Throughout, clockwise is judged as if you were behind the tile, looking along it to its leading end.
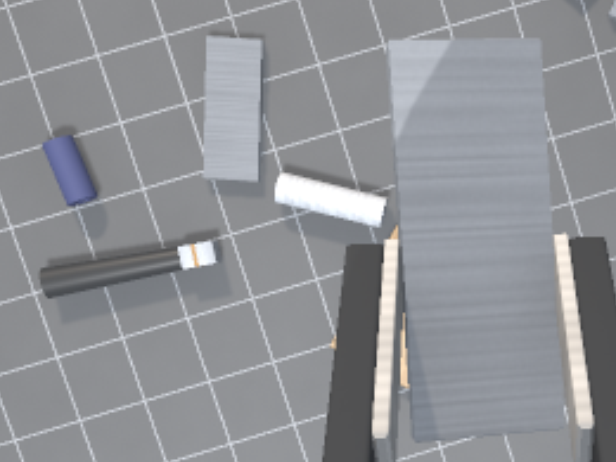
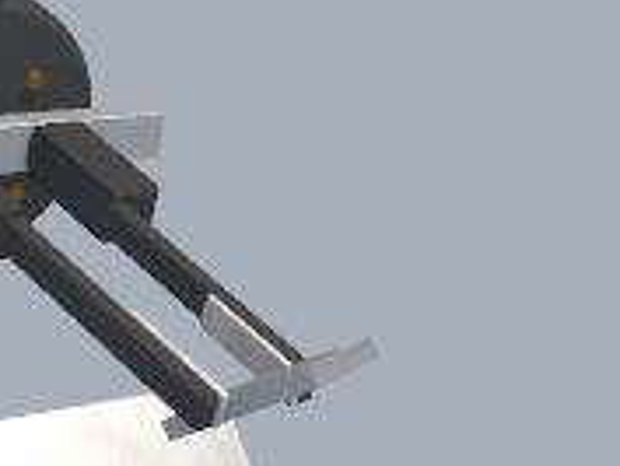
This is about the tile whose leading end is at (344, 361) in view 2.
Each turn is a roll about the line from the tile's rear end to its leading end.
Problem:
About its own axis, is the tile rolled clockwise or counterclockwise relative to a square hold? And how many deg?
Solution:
clockwise, 9.1°

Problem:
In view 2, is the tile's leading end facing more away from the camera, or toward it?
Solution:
toward
